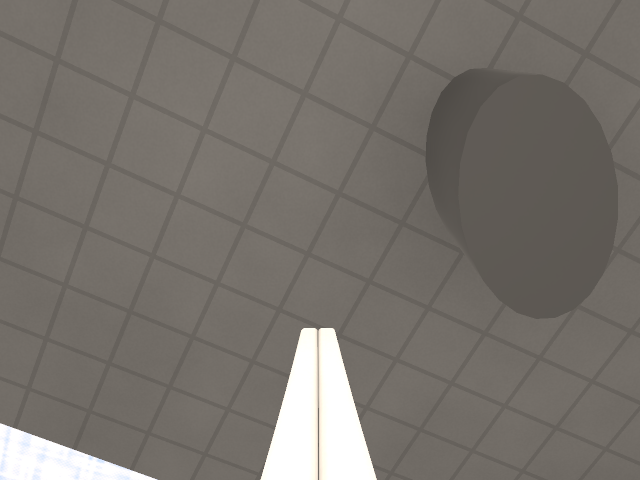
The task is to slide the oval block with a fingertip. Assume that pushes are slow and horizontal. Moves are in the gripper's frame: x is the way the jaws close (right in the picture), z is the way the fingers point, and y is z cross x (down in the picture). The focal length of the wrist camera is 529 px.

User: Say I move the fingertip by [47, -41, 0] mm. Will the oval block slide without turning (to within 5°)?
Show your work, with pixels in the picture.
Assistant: The push goes from [318, 341] to [501, 202].
In the picture, it goes mostly right.
The center of mass is at [510, 186]. Projected to the push's height, it's at [516, 190].
The push's line passes through the center of mass.
Pushing right, through the center of mass, slides it with almost no turn.
Answer: Yes.

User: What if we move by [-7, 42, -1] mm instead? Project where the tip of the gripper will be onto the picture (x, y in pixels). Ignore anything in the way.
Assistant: [296, 462]

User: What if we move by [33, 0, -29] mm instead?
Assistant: [461, 407]
